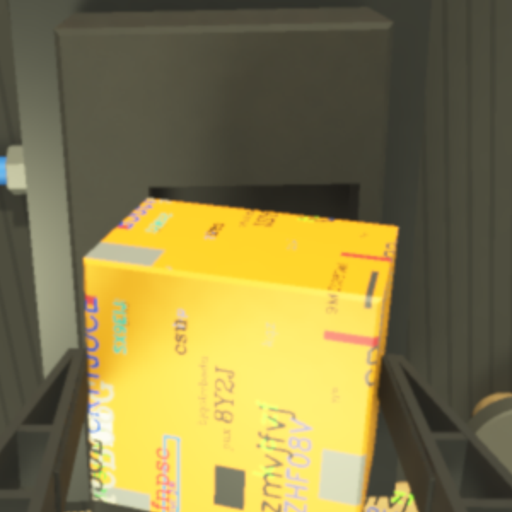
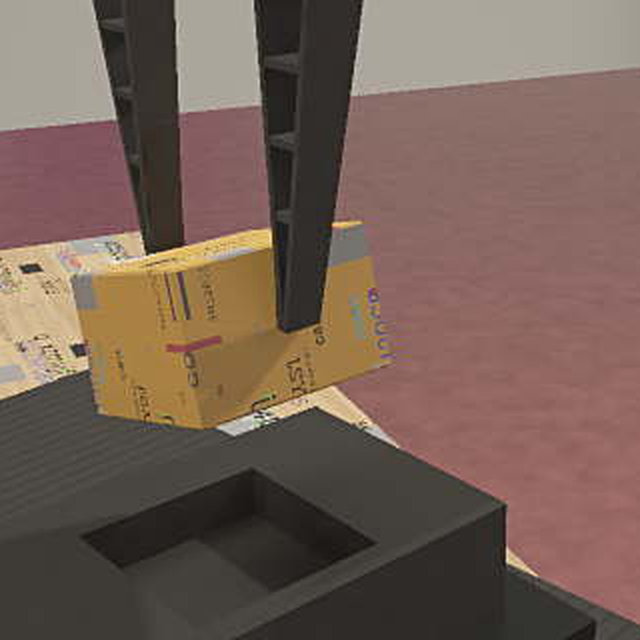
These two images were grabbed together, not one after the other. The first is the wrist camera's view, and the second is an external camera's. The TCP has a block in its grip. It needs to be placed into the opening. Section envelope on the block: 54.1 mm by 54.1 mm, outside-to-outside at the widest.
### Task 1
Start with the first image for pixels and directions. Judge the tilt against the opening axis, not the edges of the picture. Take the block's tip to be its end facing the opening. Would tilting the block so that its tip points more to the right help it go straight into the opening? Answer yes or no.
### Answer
no
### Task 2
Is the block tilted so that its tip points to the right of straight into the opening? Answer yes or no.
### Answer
yes
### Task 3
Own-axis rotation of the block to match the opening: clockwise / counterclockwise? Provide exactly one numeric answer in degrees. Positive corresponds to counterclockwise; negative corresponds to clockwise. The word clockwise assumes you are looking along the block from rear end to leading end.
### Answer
+2
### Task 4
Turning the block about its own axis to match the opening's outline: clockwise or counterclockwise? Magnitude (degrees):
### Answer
counterclockwise, 2°
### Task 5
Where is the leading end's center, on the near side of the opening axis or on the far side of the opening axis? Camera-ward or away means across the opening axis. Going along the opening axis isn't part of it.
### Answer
near side
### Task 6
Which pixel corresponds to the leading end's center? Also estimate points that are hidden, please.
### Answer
(263, 324)
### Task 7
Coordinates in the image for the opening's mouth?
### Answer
(253, 282)
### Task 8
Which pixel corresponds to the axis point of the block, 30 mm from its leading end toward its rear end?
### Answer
(230, 392)
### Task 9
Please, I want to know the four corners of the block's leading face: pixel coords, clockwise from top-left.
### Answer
(152, 201), (394, 228), (370, 444), (152, 405)
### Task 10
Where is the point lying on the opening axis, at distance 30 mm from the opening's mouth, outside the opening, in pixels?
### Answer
(260, 333)
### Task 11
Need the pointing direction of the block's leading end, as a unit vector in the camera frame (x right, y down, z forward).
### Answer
[0.28, -0.35, 0.89]
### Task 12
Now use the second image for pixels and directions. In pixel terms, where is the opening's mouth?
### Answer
(227, 539)
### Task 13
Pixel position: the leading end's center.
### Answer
(243, 391)
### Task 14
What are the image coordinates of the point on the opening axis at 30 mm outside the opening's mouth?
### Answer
(222, 432)
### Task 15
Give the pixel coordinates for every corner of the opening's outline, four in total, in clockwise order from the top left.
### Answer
(78, 536), (252, 467), (378, 543), (195, 630)
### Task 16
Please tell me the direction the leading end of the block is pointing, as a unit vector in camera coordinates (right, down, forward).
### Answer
[0.19, 0.98, 0.05]
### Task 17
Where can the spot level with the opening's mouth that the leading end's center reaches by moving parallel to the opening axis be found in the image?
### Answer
(248, 530)
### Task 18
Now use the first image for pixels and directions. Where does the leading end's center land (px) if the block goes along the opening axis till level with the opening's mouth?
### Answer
(253, 259)
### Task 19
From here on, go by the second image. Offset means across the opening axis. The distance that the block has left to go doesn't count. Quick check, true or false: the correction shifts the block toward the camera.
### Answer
True
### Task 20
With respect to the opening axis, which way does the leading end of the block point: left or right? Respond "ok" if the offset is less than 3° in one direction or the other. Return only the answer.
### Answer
right
